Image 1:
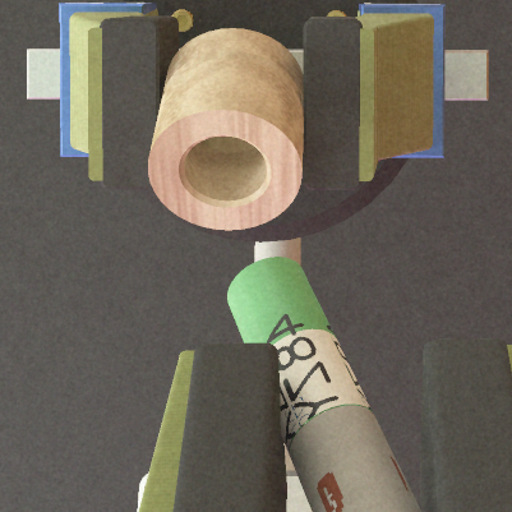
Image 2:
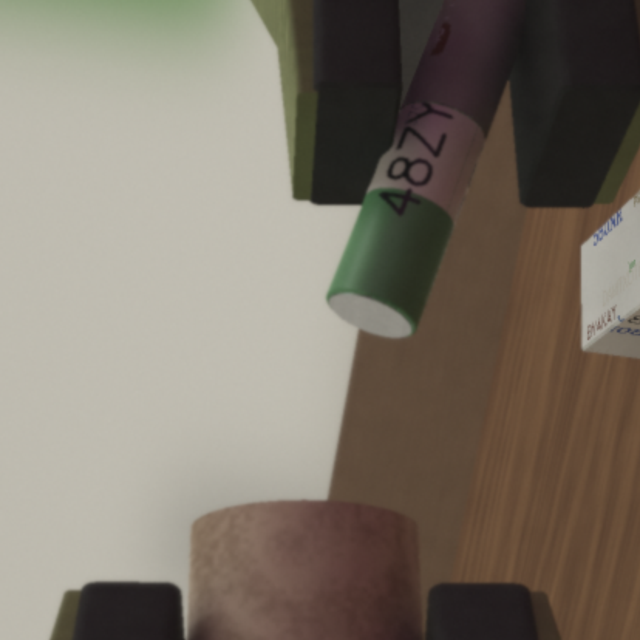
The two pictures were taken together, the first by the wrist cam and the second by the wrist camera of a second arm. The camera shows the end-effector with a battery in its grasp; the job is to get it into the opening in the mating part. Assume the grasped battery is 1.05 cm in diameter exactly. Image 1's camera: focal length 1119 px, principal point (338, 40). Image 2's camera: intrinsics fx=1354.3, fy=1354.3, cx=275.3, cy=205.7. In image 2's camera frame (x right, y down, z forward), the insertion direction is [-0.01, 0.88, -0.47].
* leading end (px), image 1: (265, 285)
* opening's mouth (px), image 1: (225, 172)
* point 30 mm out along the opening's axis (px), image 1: (206, 324)
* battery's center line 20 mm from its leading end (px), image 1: (318, 404)
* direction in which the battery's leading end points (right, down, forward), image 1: [-0.36, -0.52, 0.77]
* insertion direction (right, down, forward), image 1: [-0.01, -0.54, 0.84]
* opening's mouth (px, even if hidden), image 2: (304, 531)
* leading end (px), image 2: (369, 316)
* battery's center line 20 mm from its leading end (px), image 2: (428, 163)
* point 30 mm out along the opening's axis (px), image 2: (304, 260)
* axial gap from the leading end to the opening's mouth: 23 mm
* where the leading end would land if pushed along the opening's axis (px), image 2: (375, 531)
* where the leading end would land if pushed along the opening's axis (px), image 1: (273, 171)
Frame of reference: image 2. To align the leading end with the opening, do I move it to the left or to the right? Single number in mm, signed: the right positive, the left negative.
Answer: -7
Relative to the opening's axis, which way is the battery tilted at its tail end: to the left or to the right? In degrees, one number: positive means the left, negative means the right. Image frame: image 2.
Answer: -21
